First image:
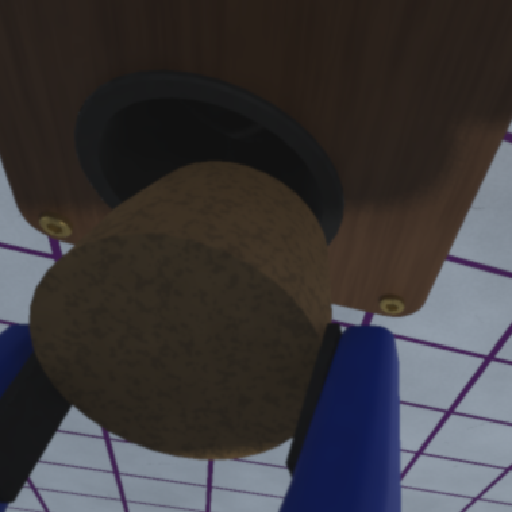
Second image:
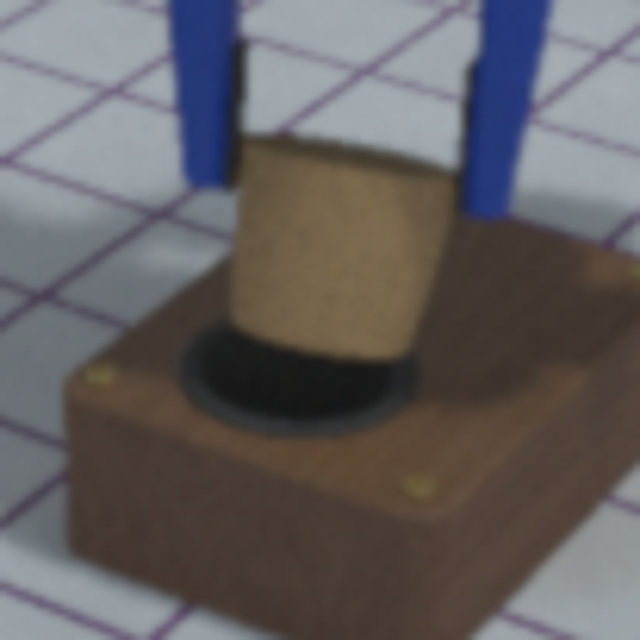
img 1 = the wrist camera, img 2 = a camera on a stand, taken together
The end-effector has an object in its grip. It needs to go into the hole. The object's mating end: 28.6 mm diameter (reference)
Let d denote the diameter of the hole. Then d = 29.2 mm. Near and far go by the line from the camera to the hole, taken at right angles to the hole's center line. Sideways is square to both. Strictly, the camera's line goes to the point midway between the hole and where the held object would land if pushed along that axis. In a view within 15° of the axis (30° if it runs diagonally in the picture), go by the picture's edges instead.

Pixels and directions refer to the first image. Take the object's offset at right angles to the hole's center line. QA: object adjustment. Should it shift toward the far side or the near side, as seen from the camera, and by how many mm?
Near side, 1 mm

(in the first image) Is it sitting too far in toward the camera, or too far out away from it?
Too far out away from it

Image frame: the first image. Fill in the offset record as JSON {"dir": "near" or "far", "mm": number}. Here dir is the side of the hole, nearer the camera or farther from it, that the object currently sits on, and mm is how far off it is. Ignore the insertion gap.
{"dir": "far", "mm": 1}

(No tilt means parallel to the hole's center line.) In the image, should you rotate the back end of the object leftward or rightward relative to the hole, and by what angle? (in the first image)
Rightward, 6°

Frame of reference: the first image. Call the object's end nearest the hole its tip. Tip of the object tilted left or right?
Right

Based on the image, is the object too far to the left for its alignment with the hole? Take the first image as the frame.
No

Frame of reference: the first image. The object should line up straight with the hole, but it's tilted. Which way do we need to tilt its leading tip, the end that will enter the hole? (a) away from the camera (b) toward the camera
b

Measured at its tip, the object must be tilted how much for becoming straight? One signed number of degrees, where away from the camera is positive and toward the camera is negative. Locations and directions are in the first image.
-21°

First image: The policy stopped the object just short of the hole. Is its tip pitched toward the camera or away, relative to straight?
Its tip is pitched away from the camera.
